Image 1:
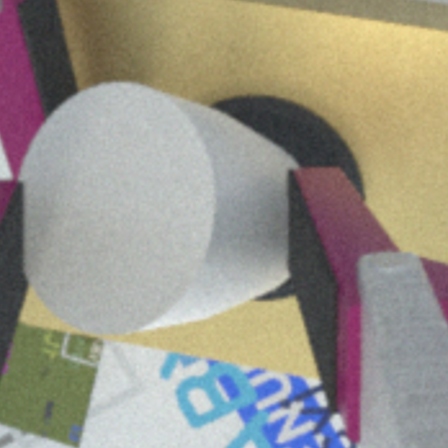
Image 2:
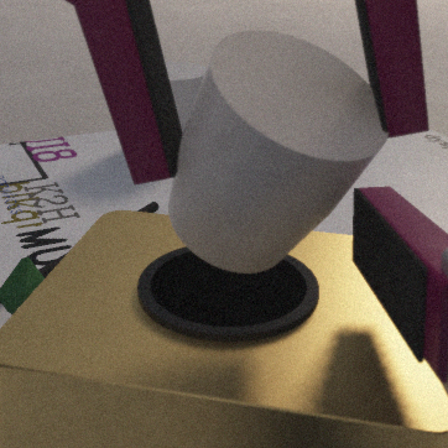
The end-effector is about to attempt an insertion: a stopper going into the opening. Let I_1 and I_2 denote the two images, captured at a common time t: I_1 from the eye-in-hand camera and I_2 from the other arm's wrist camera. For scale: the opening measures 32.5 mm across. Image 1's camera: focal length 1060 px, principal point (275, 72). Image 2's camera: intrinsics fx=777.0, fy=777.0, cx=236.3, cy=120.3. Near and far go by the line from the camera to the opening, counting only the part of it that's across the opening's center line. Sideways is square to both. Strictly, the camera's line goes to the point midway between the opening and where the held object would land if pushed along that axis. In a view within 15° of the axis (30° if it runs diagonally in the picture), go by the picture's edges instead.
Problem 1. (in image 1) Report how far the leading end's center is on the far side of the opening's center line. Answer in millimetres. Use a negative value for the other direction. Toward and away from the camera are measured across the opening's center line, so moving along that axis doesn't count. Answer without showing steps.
-1.9

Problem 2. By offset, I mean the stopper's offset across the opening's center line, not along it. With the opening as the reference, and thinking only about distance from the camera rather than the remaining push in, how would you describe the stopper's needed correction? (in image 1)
Further from the camera

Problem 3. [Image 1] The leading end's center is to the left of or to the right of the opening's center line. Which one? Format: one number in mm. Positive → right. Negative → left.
-1.0

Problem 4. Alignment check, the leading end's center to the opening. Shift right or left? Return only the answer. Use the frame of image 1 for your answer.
Right

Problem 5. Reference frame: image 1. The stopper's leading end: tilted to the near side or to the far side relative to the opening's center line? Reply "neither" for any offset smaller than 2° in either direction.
Far side

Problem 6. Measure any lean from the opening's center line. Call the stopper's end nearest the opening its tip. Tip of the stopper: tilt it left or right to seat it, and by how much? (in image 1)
Left by 28°

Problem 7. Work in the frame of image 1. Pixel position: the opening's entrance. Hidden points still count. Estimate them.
(257, 200)

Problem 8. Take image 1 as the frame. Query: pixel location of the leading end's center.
(242, 216)

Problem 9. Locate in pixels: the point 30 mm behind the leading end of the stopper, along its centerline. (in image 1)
(130, 207)

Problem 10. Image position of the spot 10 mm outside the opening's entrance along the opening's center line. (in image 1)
(248, 218)

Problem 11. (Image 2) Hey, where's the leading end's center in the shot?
(229, 220)

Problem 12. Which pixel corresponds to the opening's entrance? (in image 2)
(228, 283)

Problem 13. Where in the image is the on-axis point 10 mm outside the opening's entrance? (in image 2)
(229, 239)

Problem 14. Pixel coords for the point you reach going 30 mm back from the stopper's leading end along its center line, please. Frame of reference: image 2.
(290, 110)

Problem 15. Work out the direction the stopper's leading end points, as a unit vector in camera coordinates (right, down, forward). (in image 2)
[-0.37, 0.72, 0.59]

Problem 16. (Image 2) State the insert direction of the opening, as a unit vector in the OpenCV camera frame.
[-0.02, 0.95, 0.31]

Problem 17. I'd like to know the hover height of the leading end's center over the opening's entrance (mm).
15.2 mm

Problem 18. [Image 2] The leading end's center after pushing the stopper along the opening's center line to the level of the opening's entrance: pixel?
(227, 288)

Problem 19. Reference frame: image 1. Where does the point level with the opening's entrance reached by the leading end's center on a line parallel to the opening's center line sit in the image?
(257, 188)
